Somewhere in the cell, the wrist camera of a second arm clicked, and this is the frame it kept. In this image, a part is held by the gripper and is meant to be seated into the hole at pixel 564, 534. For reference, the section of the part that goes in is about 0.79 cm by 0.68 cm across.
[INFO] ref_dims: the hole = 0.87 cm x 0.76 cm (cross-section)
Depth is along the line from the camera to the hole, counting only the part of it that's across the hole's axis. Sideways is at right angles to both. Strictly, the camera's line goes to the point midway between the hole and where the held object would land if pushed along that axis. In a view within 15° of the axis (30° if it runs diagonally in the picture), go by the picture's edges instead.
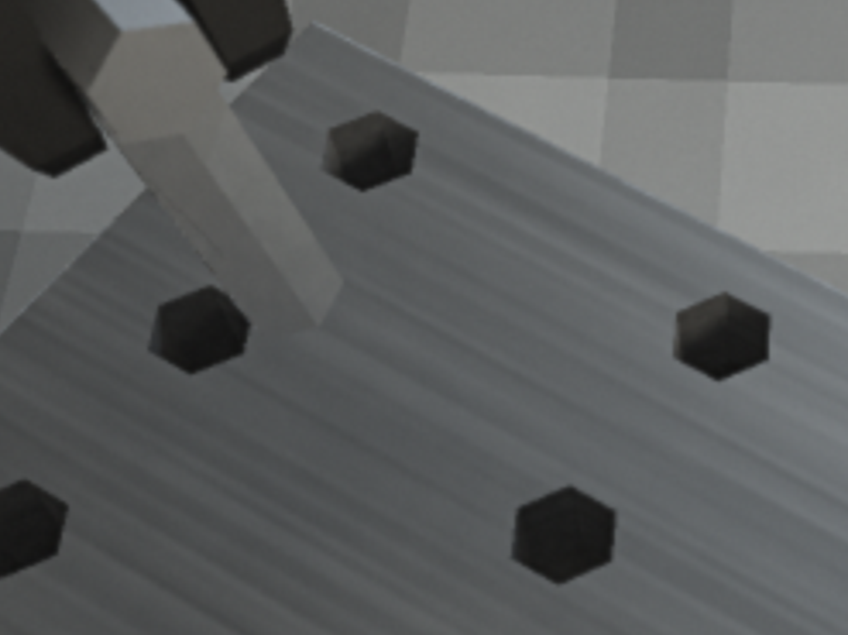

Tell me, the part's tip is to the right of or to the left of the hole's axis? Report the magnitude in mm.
12.8 mm left
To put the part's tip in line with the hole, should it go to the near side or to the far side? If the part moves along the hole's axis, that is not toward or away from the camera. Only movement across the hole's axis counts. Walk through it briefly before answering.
Tip at x=293, y=297, hole at x=564, y=534
Gap along the axis ≈ 13.2 mm
Pushed straight in, it lands at x=337, y=403
Its miss has a component of 192.8 px to the far side
Scale that way ≈ 11.09 px/mm
Offset = 192.8 / 11.09 = 17.4 mm
=> Near side
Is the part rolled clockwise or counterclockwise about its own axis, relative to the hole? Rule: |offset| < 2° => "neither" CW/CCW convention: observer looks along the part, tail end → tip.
Clockwise
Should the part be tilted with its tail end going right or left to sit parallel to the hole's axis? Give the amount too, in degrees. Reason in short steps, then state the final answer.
Tip at x=293, y=297
20 mm back along its center line: x=157, y=105
If it were straight, that would be at x=208, y=97
The difference has a component of 52.2 px left
At about 16.79 px/mm, that's 52.2 / 16.79 = 3.1 mm
Its tail end leans asin(3.1 / 20) = 9° that way, so its tip points right
=> 9° right
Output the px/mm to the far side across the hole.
11.6
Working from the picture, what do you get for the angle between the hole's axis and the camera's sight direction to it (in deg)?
31
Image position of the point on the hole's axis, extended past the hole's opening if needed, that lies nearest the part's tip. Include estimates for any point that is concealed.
x=539, y=437
